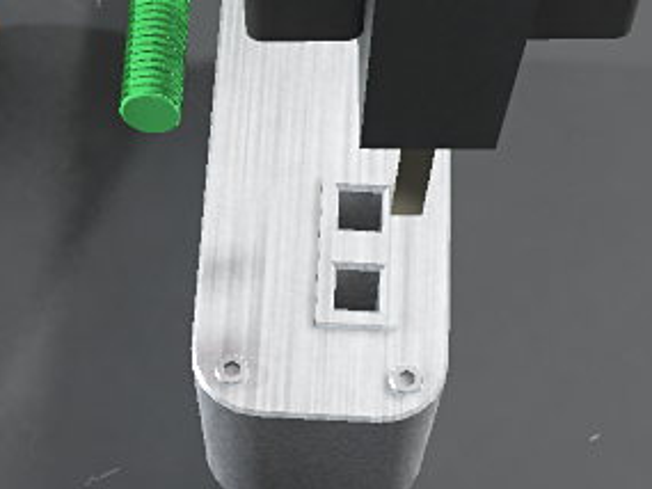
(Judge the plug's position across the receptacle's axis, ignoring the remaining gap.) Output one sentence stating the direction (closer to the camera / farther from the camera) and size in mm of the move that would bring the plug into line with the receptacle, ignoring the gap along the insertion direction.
Move it 1.0 mm farther from the camera.

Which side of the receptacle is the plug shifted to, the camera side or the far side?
The camera side, 1.0 mm.

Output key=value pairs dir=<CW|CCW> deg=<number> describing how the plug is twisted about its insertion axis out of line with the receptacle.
dir=CCW deg=3

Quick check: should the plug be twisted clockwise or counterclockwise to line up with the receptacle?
clockwise

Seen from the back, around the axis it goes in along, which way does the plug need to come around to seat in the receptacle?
Clockwise

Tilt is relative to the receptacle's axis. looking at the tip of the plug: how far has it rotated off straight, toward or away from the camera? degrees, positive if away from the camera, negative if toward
+2°

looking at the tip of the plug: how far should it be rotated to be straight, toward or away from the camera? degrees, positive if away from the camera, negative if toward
-2°

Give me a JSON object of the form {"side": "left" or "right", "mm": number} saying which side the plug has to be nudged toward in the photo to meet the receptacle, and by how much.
{"side": "left", "mm": 3.9}

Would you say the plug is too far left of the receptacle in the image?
No
